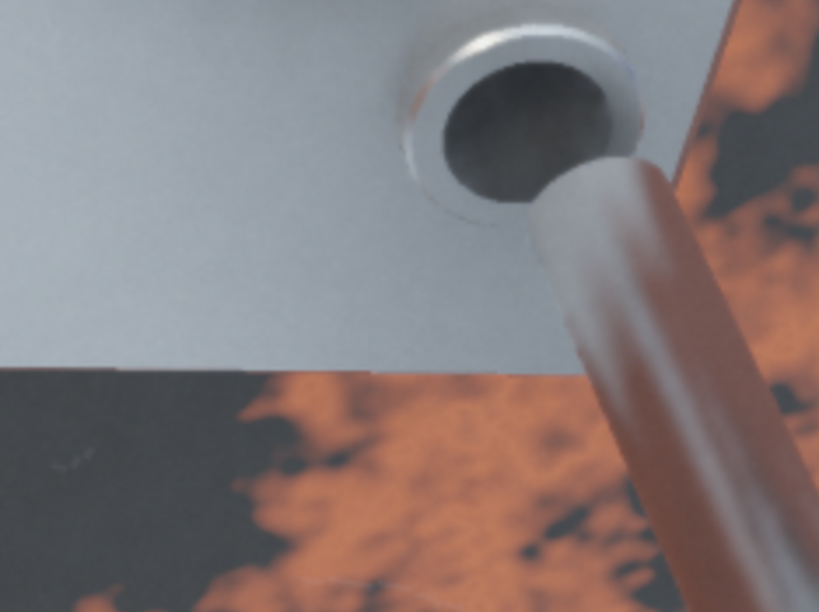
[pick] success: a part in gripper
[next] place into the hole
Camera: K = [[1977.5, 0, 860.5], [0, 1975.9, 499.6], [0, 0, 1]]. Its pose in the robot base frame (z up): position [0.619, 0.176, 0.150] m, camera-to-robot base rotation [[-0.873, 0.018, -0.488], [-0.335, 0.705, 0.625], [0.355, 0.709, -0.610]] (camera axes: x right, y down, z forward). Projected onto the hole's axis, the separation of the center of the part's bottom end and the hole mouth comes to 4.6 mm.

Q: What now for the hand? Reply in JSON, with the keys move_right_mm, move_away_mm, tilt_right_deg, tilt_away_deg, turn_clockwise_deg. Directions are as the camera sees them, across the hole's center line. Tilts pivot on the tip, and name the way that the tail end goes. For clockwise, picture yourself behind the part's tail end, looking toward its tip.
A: {"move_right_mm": -2.3, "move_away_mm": -4.6, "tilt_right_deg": -1, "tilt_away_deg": -11, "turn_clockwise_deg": 0}
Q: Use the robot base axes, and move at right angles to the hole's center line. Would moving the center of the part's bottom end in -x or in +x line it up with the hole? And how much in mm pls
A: 4.4 mm +x
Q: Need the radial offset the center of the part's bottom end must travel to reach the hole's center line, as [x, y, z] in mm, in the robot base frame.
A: [4.4, -2.6, 0.0]
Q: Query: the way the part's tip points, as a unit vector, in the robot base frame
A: [0.11, -0.15, -0.98]
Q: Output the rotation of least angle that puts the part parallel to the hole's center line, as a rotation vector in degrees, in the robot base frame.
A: [9, 7, 0]
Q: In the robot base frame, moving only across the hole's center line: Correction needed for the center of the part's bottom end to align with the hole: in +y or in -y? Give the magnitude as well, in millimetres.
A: 2.6 mm -y
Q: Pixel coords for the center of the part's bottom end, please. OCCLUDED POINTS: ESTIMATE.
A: x=598, y=210
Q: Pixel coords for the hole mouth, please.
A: x=528, y=134
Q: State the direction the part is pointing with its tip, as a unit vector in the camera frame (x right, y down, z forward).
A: [-0.40, -0.80, 0.45]
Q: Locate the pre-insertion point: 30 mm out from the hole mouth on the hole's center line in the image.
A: x=657, y=438
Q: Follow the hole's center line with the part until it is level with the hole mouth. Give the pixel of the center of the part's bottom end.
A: x=580, y=169
